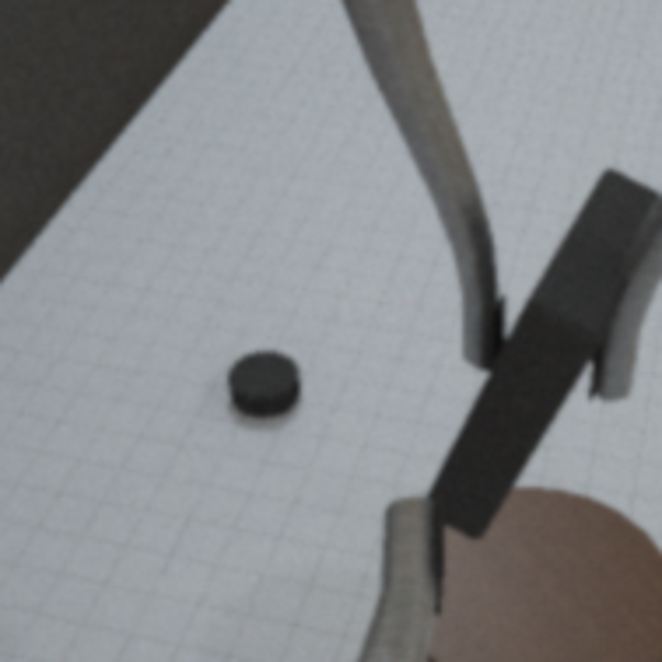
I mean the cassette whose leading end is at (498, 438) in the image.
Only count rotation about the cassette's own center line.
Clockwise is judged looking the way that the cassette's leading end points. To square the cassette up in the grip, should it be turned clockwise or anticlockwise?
clockwise
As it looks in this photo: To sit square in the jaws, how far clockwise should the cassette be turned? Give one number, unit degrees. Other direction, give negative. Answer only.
-19
